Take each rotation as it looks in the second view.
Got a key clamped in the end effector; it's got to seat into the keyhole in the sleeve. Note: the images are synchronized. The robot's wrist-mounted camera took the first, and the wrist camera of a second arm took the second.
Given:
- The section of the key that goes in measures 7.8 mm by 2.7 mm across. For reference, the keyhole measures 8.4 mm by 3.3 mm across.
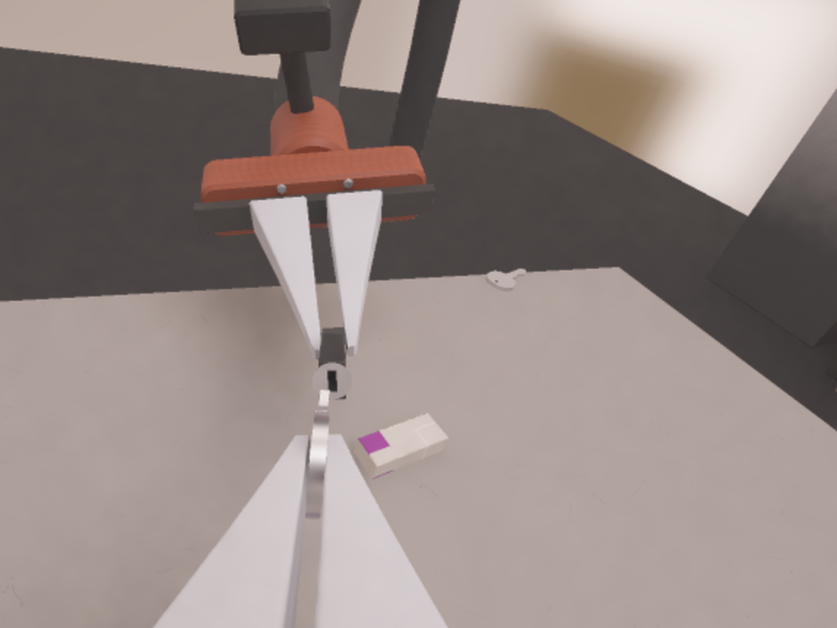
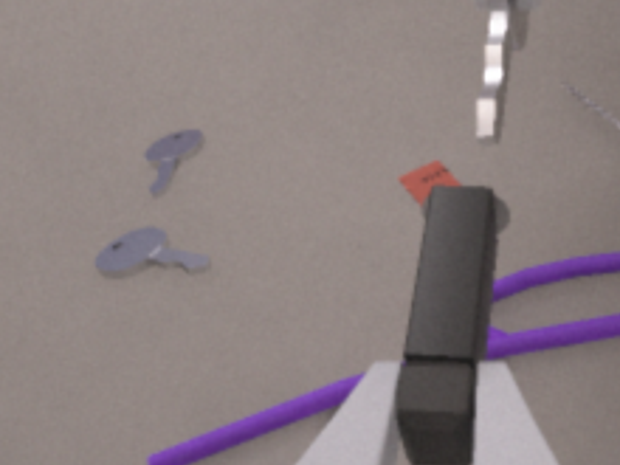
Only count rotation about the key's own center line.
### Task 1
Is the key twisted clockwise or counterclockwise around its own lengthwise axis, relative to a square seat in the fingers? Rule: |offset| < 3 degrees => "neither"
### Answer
counterclockwise
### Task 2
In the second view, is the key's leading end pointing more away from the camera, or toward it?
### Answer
toward
